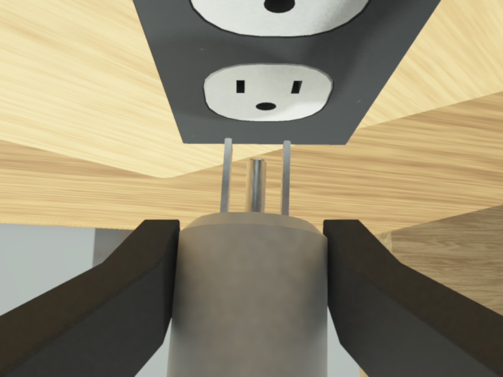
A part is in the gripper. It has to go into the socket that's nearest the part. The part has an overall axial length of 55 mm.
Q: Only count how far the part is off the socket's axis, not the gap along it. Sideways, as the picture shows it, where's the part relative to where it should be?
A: Too far left

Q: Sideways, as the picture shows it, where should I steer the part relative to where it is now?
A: Further right

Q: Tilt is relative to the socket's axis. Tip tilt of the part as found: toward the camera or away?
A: As found, the tip is tilted 3° away from the camera.

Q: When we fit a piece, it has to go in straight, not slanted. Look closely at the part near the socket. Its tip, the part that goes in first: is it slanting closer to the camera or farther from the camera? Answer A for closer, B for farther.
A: B

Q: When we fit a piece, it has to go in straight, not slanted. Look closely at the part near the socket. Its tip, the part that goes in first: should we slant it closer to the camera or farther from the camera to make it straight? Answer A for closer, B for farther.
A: A

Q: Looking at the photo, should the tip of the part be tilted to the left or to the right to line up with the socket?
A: To the left.

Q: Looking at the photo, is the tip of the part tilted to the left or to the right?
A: To the right.
